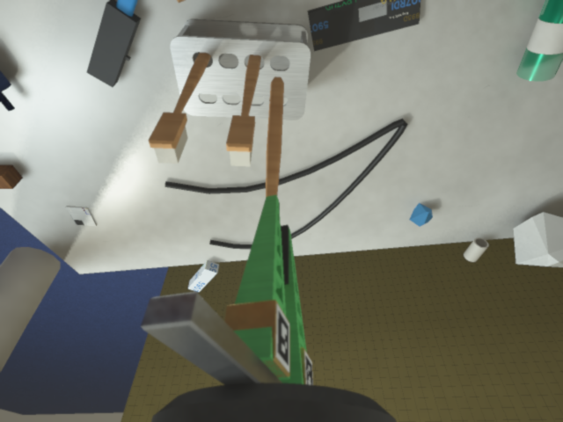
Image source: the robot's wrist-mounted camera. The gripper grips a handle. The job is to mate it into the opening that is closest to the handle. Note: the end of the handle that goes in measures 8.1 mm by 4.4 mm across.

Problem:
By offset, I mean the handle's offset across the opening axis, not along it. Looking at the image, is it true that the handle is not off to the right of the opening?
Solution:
Yes

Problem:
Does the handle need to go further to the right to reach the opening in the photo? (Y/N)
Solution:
Y

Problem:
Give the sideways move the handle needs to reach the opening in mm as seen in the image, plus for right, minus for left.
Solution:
+1.0 mm

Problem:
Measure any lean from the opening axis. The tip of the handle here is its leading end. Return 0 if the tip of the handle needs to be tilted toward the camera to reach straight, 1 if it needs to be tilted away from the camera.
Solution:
1

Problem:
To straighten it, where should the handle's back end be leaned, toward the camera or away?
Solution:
It should be leaned toward the camera.

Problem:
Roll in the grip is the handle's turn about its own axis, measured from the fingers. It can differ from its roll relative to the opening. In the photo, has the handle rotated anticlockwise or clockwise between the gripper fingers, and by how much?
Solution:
It has rotated 19.0° clockwise between the fingers.

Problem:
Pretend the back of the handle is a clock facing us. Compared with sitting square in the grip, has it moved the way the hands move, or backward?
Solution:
It has moved the way the hands move, 19.0°.

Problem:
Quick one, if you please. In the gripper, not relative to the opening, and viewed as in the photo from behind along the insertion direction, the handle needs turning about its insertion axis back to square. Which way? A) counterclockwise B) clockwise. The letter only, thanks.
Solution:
A
